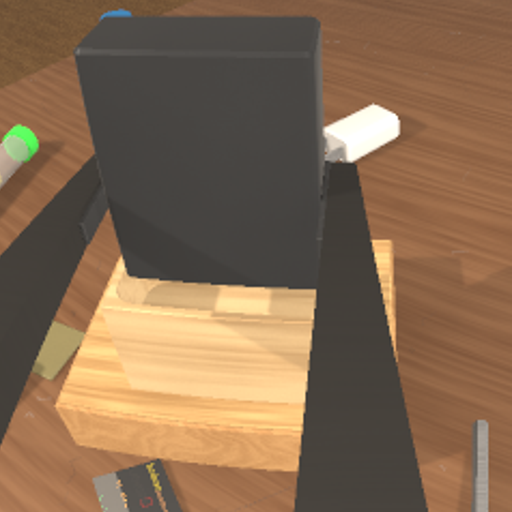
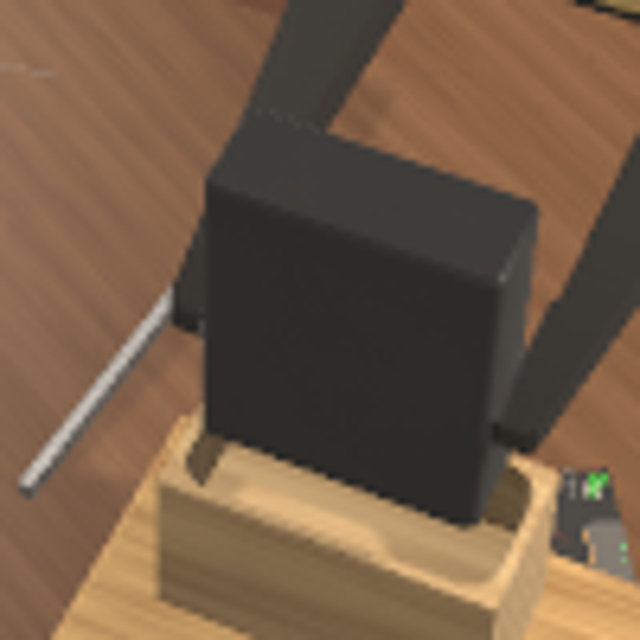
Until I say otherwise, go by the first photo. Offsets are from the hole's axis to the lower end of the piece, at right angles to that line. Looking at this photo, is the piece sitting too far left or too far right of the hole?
It's sitting too far right.

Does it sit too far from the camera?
No.
